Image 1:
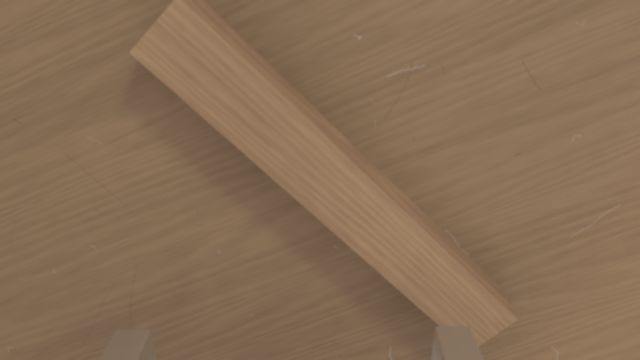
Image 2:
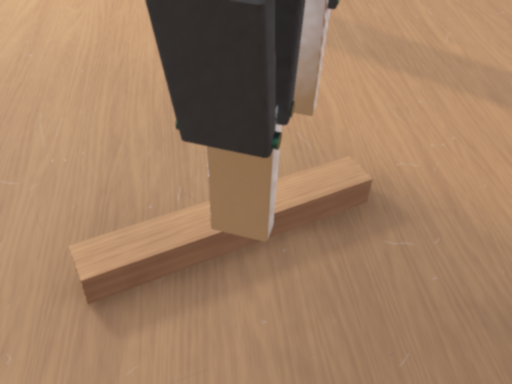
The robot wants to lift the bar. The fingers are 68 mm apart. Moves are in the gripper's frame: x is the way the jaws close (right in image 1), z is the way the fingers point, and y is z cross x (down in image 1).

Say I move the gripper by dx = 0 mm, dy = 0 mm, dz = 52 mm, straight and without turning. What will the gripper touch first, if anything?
The bar

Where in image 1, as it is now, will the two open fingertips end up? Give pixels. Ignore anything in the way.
(200, 247) and (404, 244)
